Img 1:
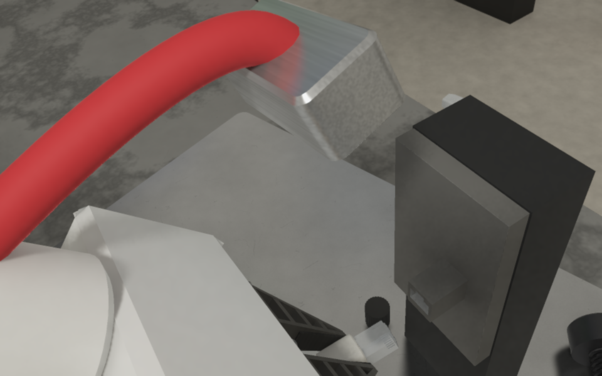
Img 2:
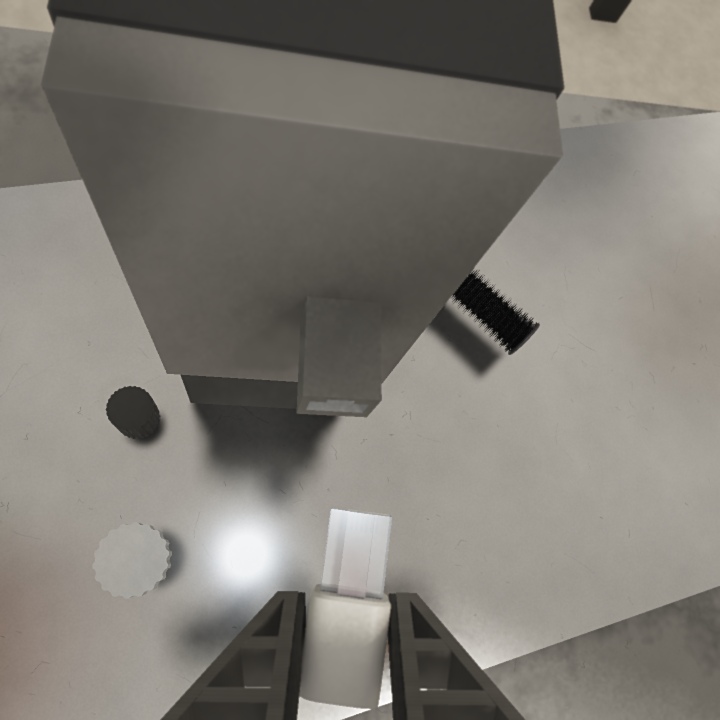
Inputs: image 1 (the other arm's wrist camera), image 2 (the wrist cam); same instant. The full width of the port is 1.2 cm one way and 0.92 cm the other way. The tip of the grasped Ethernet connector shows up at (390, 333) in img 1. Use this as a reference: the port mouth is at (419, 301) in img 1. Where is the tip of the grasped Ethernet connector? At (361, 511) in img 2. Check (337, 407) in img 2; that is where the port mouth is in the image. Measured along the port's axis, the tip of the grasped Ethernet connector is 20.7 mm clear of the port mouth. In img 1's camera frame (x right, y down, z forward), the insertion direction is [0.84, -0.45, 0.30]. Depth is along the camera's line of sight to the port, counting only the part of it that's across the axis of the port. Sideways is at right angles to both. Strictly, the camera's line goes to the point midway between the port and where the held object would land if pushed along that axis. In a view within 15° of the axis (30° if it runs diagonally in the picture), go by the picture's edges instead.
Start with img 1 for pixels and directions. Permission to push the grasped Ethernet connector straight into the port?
Not yet. Swing the grasped Ethernet connector's tail end 3° down in the image and 8° toward the camera, pivoting on its leading end. Roll it 9° clockwise, as seen from its tail end. Shift the grasped Ethernet connector 4 mm up in the image and 3 mm away from the camera. Then slide it straight in.
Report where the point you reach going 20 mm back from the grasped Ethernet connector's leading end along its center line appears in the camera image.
(350, 358)
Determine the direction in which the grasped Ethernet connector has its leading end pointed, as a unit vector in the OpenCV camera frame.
[0.87, -0.47, 0.15]
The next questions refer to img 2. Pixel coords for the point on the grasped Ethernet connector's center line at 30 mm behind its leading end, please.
(340, 678)
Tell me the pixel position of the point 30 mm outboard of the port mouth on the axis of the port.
(333, 561)
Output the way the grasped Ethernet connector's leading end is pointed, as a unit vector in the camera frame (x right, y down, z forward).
[0.13, -0.97, 0.22]
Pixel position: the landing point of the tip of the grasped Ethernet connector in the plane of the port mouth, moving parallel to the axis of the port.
(362, 407)
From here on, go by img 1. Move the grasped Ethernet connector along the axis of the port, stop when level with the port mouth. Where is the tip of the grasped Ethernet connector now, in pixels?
(427, 308)
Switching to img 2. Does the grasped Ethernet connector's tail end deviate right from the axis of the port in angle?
No
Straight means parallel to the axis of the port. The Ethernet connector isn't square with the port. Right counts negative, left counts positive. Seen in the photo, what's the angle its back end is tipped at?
7°
